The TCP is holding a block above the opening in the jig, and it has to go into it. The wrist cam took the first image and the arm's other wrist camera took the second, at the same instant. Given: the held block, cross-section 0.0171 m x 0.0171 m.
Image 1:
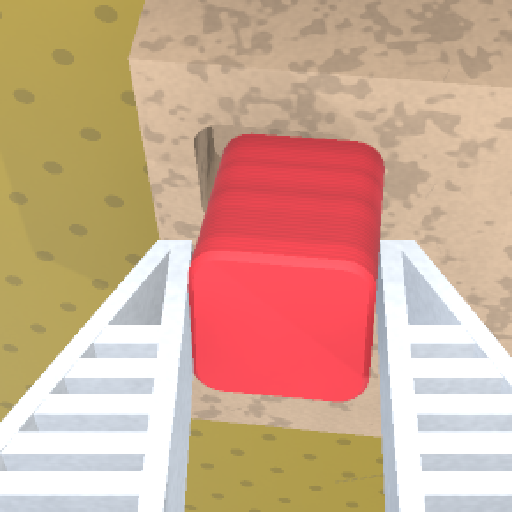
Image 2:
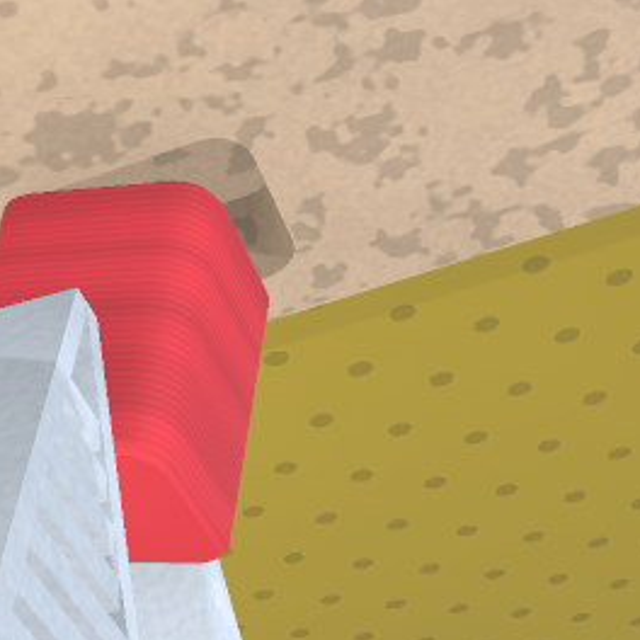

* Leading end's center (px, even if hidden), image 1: (302, 202)
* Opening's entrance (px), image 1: (276, 182)
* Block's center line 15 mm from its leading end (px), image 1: (287, 288)
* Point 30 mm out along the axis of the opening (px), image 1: (237, 427)
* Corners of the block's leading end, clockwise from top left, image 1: (229, 134), (380, 145), (371, 266), (230, 255)
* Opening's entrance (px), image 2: (165, 236)
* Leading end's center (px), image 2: (139, 251)
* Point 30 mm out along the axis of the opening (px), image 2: (221, 580)
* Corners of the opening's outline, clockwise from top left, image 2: (14, 203), (239, 126), (304, 266), (101, 330)
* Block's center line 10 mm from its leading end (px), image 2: (114, 365)
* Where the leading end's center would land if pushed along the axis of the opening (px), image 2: (134, 216)
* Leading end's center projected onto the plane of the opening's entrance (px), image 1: (306, 177)

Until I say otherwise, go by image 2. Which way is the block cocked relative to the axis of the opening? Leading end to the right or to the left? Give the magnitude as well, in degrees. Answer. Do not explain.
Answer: 17° right

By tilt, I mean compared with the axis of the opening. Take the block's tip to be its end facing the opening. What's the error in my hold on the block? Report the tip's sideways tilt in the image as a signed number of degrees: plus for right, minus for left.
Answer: 17°

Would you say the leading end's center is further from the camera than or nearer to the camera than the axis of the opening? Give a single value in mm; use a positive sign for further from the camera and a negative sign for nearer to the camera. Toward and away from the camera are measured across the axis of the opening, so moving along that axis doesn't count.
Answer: -2.8

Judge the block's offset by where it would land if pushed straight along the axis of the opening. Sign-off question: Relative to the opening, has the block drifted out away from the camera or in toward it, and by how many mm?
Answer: In toward the camera, 2.8 mm

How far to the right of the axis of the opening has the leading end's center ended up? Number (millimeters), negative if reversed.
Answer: -2.1

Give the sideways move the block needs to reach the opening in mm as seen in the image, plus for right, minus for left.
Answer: +2.1 mm

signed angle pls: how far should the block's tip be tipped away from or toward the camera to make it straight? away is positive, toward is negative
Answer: +4°

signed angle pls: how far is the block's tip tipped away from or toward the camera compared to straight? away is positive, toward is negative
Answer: -4°

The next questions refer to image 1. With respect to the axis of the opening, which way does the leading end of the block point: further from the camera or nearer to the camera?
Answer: Further

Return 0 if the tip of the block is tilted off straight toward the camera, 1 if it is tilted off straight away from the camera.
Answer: 1
